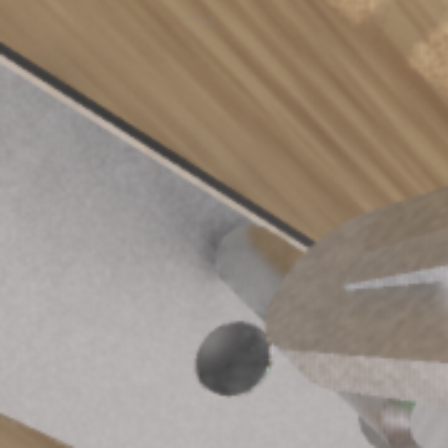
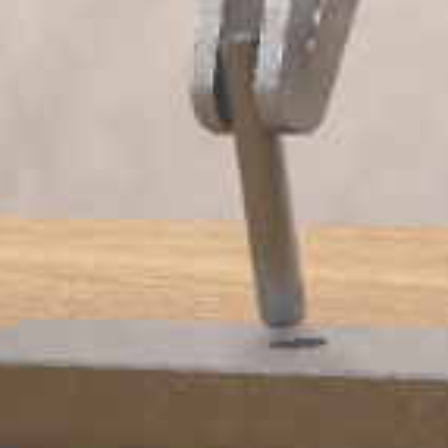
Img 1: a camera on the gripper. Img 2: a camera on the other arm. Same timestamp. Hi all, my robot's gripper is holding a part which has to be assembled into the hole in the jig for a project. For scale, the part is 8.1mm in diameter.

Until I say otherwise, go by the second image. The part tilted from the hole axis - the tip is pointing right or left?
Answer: right

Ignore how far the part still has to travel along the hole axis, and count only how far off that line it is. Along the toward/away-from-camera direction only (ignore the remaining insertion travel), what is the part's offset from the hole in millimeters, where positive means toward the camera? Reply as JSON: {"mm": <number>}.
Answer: {"mm": -13.5}

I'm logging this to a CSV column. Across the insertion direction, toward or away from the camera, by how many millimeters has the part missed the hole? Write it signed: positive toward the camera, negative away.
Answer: -13.5

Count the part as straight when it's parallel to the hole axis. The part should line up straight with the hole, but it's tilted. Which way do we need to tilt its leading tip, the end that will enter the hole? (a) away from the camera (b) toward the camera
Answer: b

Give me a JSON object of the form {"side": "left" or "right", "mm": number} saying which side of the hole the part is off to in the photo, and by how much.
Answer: {"side": "left", "mm": 1.9}

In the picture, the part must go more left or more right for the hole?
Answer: More right
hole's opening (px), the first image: (234, 361)
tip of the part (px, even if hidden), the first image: (244, 255)
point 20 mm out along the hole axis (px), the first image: (306, 420)
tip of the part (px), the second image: (284, 323)
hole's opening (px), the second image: (297, 342)
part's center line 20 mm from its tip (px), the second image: (268, 204)
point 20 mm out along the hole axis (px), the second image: (291, 215)
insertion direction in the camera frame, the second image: [0.05, 0.94, 0.33]
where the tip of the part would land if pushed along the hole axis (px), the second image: (285, 328)
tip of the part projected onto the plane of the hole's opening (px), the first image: (242, 254)

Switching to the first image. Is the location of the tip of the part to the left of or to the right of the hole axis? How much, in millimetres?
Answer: 0.1 mm right
